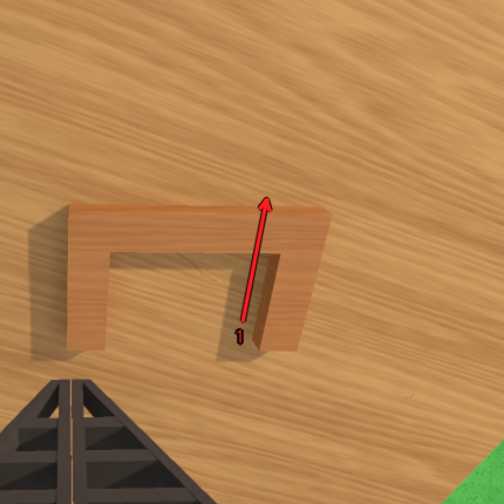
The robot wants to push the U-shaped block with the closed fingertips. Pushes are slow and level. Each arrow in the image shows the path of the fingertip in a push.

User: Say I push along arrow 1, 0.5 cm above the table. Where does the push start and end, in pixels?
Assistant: From (242, 320) to (266, 199)

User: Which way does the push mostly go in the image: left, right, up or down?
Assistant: up

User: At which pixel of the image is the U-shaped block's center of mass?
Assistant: (190, 263)

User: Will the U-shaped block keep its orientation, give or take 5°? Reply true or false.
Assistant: false
